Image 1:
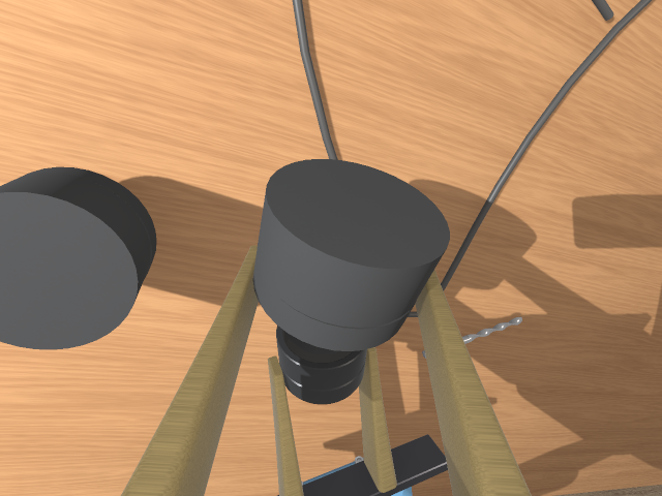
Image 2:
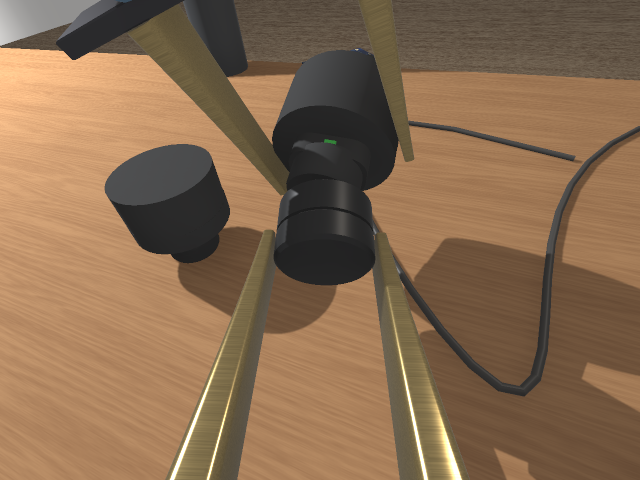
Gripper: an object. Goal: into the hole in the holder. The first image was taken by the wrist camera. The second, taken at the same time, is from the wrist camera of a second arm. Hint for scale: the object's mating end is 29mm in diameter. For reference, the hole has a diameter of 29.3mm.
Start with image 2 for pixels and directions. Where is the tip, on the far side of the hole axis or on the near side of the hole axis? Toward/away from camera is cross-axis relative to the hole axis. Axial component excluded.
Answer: Near side

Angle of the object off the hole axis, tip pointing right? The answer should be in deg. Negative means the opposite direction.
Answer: -11

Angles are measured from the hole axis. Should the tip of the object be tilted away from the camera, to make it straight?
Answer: No

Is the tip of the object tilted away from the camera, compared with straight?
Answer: Yes
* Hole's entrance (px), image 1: [322, 328]
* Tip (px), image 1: [318, 321]
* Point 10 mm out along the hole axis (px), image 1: [322, 310]
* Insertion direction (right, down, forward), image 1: [-0.02, 0.80, 0.60]
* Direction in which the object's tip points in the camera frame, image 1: [-0.24, 0.75, 0.61]
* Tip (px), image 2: [321, 196]
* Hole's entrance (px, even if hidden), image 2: [325, 210]
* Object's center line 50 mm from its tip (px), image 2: [345, 106]
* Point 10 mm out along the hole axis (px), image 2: [326, 190]
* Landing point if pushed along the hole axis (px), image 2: [320, 208]
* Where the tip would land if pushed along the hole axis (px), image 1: [318, 332]

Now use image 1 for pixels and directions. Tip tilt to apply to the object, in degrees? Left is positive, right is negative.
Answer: -13°

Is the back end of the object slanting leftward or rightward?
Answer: It slants rightward.

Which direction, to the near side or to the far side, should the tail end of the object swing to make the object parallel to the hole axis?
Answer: Far side

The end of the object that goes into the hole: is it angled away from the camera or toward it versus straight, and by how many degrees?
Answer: Away from the camera, 2°
